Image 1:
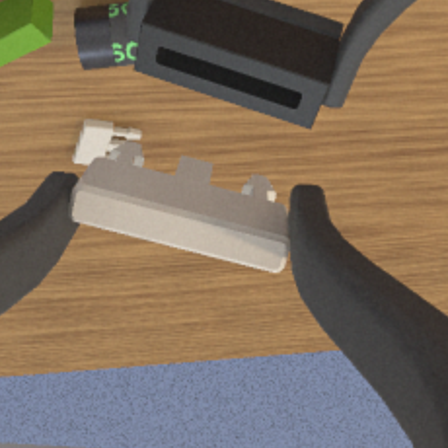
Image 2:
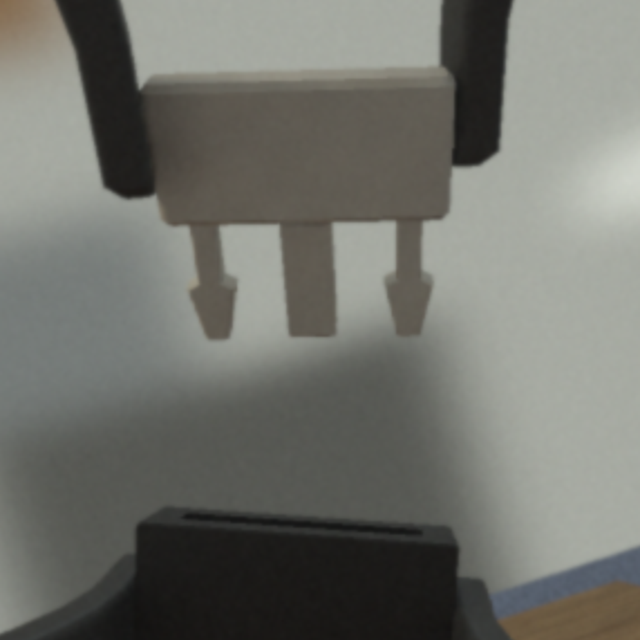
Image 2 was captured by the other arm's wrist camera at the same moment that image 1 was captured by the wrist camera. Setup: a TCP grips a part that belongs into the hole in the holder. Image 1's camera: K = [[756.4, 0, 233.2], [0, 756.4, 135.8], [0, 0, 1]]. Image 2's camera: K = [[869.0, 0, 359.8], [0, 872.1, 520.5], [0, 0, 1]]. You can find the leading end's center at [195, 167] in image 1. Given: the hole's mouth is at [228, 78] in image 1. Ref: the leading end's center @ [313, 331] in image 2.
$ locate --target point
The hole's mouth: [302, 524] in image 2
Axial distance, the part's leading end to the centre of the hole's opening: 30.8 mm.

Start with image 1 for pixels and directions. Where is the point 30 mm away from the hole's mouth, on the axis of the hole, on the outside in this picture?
[197, 158]

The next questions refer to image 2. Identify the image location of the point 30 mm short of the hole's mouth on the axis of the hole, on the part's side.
[313, 335]

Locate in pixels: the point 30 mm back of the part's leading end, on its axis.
[300, 131]

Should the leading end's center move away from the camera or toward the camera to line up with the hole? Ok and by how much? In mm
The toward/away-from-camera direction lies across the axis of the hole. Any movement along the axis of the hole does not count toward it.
toward, 2.4 mm

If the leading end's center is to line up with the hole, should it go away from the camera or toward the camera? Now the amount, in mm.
toward, 2.4 mm

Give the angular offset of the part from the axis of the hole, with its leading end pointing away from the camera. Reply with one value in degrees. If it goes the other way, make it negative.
29

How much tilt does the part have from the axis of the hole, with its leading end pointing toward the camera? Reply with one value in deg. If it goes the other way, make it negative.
-29

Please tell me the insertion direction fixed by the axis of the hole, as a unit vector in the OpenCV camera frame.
[-0.07, 0.98, 0.17]

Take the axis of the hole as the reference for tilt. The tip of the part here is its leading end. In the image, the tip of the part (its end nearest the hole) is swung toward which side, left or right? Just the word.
right

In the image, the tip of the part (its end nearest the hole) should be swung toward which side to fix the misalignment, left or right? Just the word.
left

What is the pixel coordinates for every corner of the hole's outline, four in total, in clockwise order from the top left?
[178, 519], [187, 512], [422, 529], [423, 536]

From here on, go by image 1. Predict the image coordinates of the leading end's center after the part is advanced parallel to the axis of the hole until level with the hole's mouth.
[226, 84]

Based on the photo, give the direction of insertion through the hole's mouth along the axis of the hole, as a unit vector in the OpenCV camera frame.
[0.23, -0.67, 0.70]

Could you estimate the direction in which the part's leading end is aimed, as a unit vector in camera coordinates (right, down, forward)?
[0.03, -0.27, 0.96]

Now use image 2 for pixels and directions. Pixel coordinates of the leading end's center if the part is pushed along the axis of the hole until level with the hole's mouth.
[302, 521]

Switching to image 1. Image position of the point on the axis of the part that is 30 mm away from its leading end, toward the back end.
[182, 216]

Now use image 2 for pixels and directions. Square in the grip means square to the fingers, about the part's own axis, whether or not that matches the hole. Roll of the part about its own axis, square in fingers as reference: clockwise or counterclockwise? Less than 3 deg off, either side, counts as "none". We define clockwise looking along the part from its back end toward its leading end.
clockwise

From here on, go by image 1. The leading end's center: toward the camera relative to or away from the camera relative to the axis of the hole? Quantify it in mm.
away, 2.4 mm
